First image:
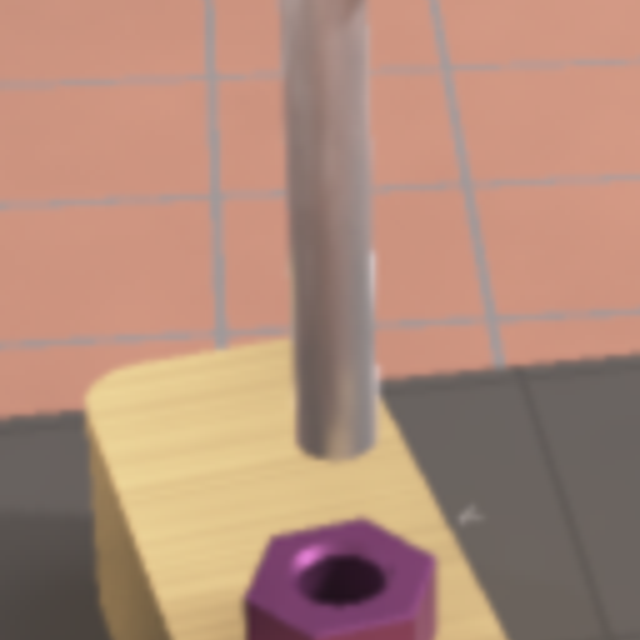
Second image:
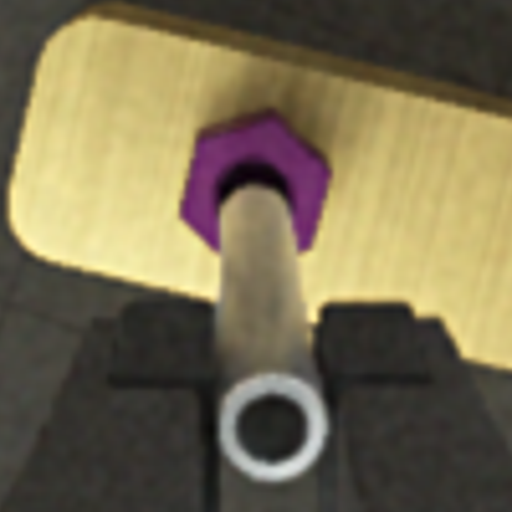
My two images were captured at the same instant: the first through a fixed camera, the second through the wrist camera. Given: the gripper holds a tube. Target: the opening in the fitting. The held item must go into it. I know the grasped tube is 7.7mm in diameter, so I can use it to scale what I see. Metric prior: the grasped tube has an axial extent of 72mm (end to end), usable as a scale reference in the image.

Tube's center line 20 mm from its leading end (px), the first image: (330, 253)
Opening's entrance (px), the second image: (254, 196)
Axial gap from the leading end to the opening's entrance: 15.8 mm
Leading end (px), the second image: (255, 221)
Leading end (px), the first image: (336, 437)
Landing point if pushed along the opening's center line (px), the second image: (254, 194)
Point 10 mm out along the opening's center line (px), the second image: (255, 212)
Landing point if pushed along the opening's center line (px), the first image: (339, 574)
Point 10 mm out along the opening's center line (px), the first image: (339, 488)
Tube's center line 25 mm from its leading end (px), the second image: (259, 274)

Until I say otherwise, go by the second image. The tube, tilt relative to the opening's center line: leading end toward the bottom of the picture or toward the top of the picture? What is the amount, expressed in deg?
0°

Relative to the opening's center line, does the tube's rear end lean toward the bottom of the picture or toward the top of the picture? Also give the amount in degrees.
0°
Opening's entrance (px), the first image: (341, 573)

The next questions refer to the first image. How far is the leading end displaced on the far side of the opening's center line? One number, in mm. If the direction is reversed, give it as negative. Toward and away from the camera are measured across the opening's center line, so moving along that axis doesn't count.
-0.1
